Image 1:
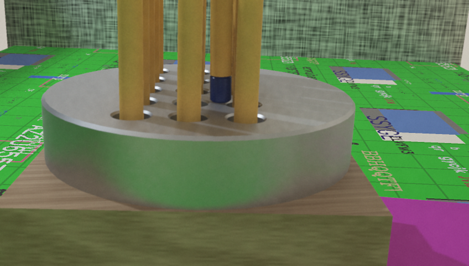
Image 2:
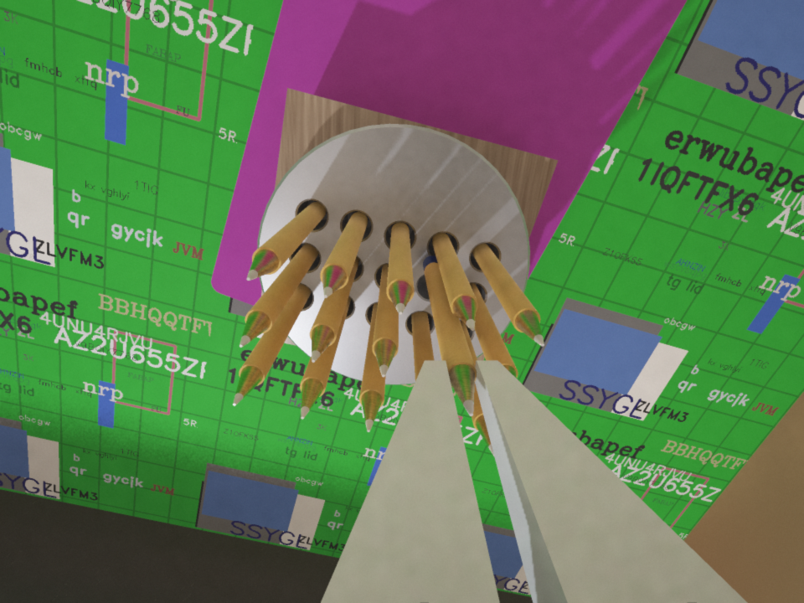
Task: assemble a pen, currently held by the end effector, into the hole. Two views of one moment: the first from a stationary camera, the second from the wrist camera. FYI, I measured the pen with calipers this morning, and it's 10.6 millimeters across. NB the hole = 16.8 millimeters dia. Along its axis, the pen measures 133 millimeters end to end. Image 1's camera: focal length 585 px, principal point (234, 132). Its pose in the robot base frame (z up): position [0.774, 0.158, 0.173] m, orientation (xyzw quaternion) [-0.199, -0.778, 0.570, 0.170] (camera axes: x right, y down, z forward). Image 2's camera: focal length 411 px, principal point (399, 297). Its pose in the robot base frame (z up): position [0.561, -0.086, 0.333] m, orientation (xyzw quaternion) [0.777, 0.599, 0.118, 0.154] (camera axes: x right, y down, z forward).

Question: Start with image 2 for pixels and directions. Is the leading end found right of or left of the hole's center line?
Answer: Right

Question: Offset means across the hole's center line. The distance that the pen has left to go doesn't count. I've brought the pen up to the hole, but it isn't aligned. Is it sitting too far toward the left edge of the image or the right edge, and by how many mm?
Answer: The right edge, 3.1 mm

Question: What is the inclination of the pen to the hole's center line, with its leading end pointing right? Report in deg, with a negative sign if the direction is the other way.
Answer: -1

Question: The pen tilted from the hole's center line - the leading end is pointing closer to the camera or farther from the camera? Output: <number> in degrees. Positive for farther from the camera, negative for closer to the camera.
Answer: -1

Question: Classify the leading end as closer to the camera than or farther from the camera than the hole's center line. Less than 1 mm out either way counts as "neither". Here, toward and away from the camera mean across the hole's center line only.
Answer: Closer

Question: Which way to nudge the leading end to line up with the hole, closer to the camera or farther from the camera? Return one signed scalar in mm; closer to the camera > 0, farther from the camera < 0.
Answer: -14.4

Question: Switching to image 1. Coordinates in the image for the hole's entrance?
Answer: (191, 102)

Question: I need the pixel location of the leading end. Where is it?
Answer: (220, 100)

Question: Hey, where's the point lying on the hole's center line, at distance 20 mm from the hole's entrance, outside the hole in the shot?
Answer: (191, 61)

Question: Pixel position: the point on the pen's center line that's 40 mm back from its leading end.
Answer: (221, 18)

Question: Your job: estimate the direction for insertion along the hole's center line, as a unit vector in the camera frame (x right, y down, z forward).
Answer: [-0.04, 0.96, 0.29]

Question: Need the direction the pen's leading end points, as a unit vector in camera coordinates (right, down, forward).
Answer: [-0.02, 0.95, 0.31]

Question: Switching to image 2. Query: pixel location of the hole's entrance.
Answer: (431, 287)

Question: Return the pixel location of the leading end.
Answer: (431, 263)

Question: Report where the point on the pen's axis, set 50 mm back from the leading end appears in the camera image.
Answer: (440, 298)

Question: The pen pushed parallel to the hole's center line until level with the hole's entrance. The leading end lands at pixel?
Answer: (431, 263)

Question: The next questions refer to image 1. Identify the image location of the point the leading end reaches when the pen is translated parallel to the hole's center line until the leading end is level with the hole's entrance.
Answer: (220, 101)
